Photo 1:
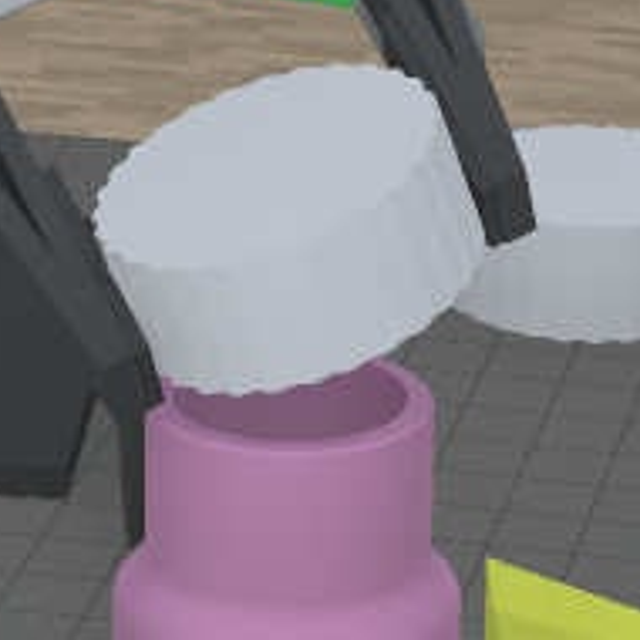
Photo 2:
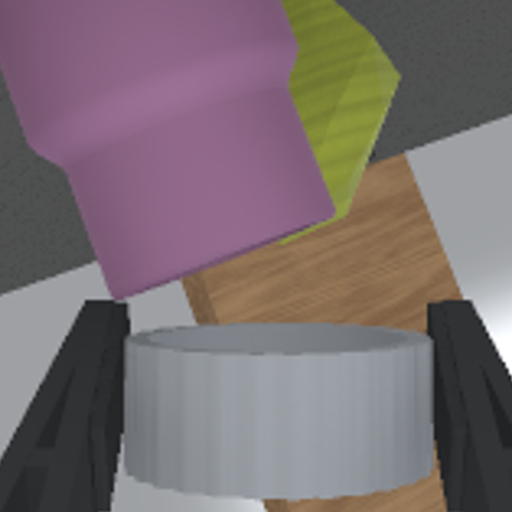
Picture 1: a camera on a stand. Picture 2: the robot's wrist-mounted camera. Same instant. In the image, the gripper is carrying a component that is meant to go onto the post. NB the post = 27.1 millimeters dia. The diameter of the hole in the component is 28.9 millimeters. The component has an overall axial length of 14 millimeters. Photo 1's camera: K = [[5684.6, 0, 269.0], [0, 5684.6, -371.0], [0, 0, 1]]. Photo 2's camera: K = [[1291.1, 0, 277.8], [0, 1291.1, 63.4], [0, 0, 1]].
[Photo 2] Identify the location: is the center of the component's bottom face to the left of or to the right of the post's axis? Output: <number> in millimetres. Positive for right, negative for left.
+2.4
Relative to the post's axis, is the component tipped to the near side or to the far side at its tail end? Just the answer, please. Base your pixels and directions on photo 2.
Far side
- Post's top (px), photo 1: [289, 395]
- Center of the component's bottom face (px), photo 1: [312, 287]
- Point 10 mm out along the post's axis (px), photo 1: [290, 295]
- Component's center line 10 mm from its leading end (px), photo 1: [278, 198]
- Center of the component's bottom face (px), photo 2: [278, 336]
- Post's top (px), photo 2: [226, 258]
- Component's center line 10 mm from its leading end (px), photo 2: [278, 428]
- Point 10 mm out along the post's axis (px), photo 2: [257, 342]
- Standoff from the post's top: 10.2 mm
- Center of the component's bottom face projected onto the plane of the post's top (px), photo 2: [245, 250]
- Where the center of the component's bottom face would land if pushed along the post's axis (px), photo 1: [310, 388]
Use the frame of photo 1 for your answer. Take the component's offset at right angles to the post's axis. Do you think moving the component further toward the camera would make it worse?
No
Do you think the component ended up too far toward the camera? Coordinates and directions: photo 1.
No
